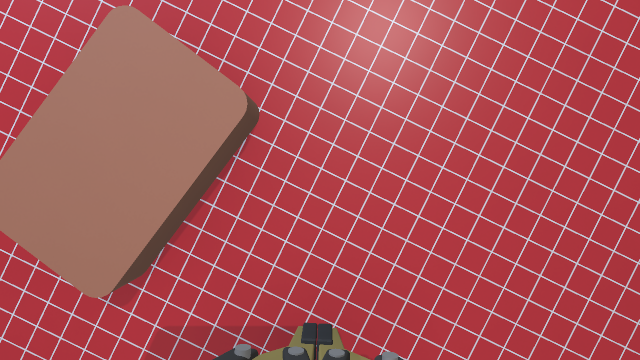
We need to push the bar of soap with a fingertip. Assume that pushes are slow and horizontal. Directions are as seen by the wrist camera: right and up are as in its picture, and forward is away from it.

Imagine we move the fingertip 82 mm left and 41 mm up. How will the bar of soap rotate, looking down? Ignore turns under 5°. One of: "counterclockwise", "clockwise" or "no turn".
clockwise

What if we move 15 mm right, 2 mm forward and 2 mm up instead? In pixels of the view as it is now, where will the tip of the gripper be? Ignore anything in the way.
(359, 344)
